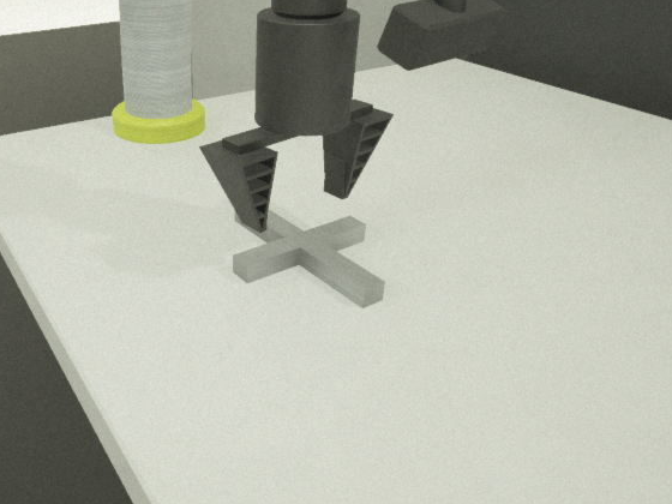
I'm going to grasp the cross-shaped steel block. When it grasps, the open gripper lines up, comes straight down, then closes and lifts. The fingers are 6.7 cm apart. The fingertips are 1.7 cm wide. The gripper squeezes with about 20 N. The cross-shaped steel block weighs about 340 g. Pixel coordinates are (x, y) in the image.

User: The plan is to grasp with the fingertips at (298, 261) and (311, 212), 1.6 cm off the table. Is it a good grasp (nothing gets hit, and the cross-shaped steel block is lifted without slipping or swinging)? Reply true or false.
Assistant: false
